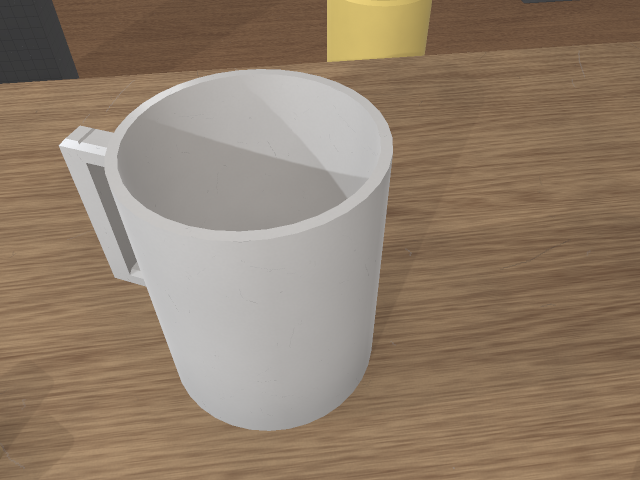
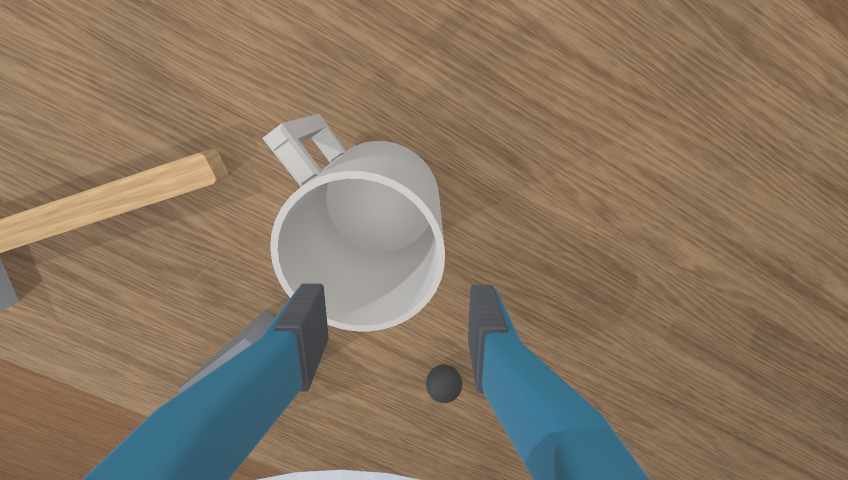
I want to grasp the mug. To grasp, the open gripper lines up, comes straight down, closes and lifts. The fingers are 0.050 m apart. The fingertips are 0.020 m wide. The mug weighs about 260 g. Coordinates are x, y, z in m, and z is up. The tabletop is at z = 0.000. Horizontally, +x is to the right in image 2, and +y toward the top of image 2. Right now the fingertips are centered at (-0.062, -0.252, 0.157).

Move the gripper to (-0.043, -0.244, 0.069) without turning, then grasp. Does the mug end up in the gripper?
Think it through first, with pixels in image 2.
Open fingertips: (398, 216) and (489, 216)
Their height above the table: 0.069 m
Way in: clear.
The fingers overlap it by 0.033 m from their tips.
Width at the pads: 0.008 m
Once gripped, the pads press on it about 10° from head-on.
Weight: about 260 g
Center of mass: (367, 211), 0.042 m horizontally from the middle of where it's gripped
The pads can hold that.
Answer: Yes

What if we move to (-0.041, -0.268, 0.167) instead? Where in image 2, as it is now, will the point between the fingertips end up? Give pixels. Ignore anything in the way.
(457, 369)

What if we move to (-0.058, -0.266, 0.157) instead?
(409, 348)

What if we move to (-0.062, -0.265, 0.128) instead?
(403, 304)

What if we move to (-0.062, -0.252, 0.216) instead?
(379, 456)
